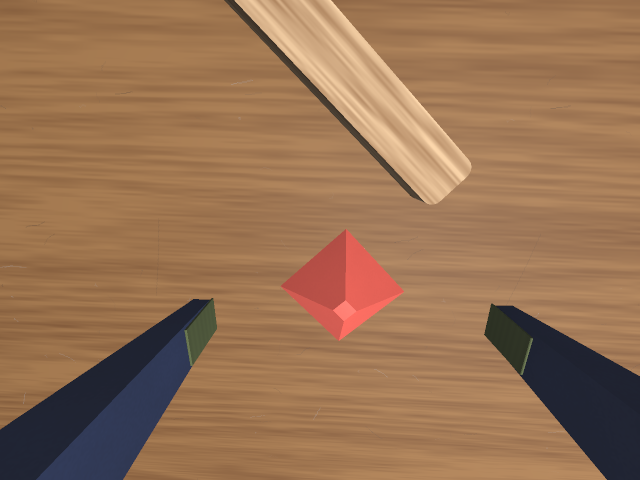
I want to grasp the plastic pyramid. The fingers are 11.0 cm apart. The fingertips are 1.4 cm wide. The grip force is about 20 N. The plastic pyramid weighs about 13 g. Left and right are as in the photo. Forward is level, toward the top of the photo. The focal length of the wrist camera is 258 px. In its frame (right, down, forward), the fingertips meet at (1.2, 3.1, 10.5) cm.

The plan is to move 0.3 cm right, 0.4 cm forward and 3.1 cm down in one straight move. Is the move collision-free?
No
